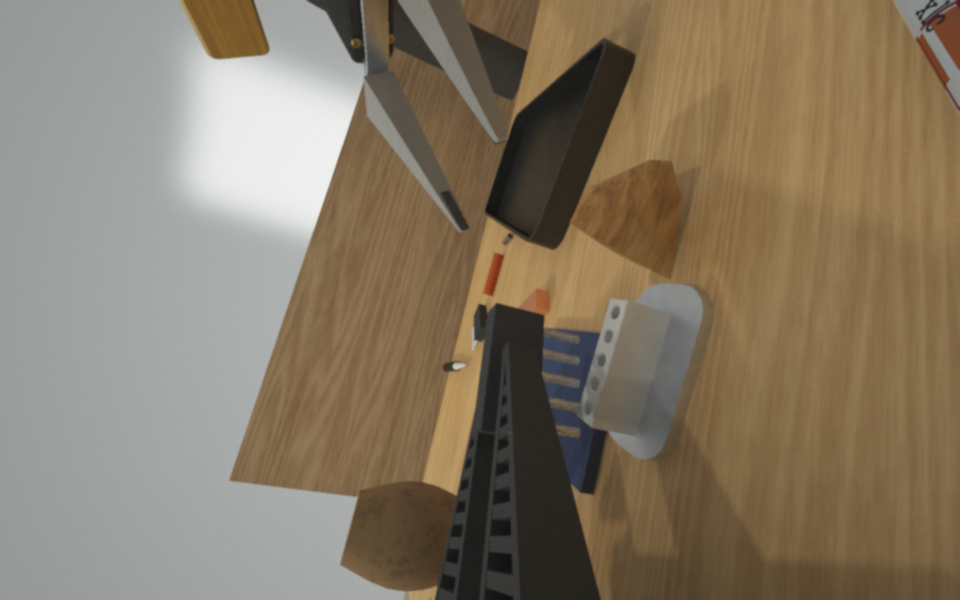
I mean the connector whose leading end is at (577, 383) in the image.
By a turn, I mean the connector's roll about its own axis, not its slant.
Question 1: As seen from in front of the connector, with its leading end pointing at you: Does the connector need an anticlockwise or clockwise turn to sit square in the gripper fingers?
Clockwise
